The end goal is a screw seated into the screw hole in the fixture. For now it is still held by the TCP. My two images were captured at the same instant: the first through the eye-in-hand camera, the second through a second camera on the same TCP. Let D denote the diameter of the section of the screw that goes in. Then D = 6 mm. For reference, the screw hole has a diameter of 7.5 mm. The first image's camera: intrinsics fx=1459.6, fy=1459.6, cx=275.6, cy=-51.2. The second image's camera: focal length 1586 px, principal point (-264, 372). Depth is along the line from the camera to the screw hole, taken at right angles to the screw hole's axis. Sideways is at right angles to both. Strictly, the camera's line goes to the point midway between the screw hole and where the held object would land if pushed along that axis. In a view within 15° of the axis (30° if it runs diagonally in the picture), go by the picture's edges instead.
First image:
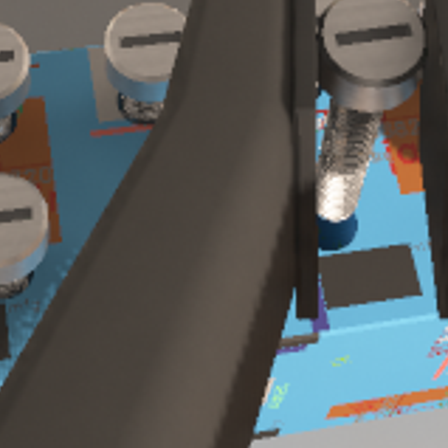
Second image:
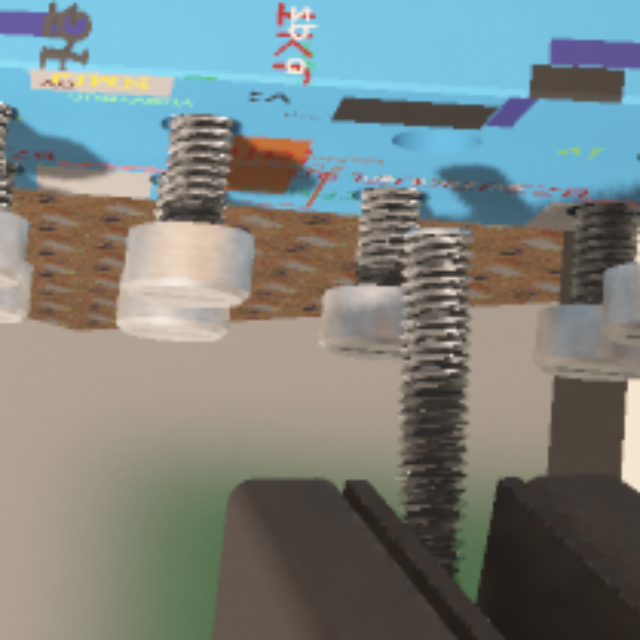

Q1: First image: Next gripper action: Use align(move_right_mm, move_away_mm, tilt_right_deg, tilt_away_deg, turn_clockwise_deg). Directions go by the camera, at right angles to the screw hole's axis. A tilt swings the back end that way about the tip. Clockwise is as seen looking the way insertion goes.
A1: align(0.4, 0.7, 3, 1, 0)
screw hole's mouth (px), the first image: (328, 223)
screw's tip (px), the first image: (334, 199)
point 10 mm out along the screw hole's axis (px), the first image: (340, 191)
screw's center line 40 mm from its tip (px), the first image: (372, 38)
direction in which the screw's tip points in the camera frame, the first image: [-0.06, 0.55, 0.83]
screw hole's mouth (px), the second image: (436, 140)
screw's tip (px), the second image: (438, 233)
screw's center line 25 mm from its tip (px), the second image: (431, 512)
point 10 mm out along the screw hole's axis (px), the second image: (427, 248)
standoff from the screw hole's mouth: 0.009 m
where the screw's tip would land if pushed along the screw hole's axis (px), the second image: (445, 140)
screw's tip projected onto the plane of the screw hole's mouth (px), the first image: (324, 227)

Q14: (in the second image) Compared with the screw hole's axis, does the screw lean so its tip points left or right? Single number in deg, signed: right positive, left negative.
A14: -3

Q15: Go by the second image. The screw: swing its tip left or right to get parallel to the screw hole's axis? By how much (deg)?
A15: right, 3°
